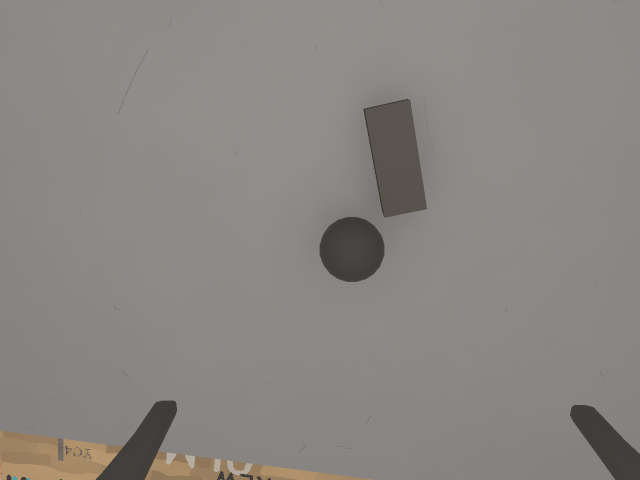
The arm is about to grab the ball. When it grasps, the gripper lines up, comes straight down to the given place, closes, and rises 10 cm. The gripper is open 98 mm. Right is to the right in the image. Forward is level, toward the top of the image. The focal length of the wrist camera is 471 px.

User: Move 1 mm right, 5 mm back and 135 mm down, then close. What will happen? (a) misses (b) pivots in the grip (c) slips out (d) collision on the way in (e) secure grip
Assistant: e

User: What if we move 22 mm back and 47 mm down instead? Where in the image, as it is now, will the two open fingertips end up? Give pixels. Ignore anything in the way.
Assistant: (223, 376) and (496, 379)
